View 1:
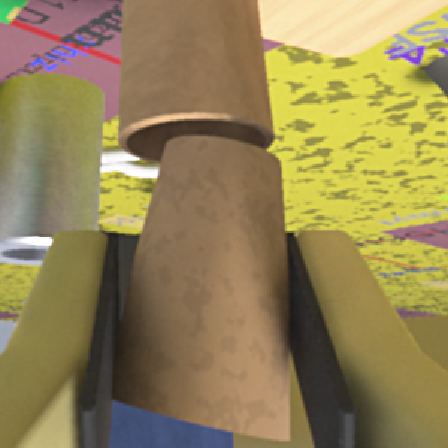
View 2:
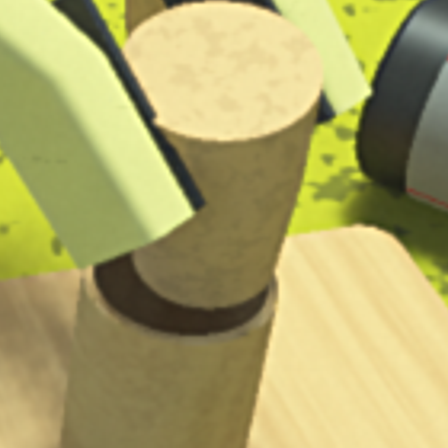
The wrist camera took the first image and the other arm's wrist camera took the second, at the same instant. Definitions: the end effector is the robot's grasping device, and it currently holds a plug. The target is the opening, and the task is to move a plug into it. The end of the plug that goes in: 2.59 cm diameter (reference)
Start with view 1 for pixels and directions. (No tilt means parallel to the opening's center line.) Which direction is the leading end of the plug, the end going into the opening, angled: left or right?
right
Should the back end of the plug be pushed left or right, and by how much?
Right, 10.2°
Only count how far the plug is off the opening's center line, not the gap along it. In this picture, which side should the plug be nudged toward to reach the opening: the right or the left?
It should be nudged toward the left.
